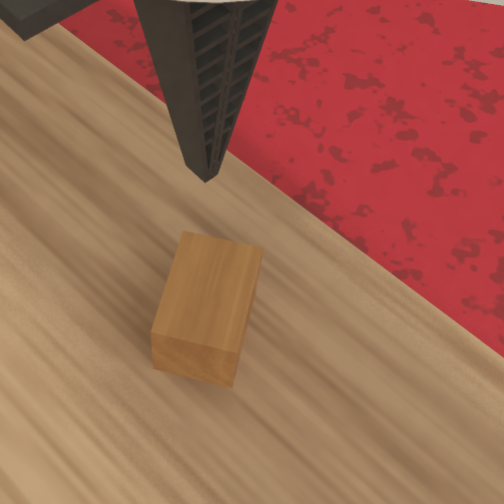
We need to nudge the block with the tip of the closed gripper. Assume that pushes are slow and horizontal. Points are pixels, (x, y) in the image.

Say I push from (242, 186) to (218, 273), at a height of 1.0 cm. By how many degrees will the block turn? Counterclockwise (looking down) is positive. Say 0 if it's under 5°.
0
